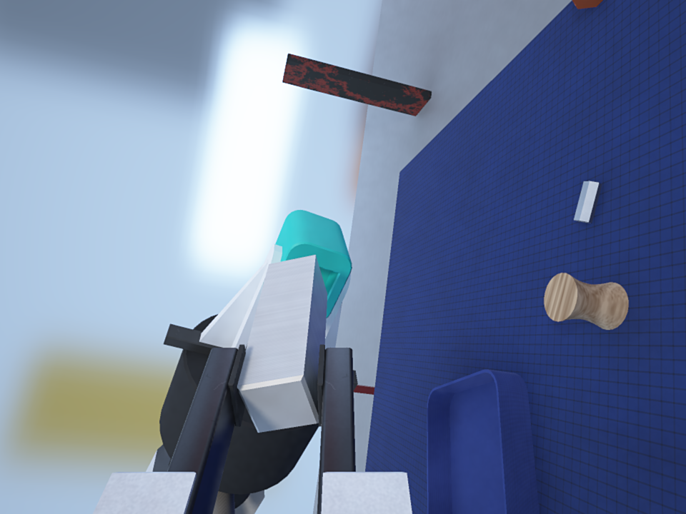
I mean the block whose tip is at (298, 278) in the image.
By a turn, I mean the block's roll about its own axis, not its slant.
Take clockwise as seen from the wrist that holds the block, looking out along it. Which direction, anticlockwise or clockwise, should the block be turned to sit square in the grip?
clockwise
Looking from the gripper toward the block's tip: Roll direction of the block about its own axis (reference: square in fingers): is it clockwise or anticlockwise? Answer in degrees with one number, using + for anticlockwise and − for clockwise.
13
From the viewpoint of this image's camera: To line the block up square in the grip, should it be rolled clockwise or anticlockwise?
clockwise
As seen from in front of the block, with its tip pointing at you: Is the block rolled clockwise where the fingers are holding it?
yes
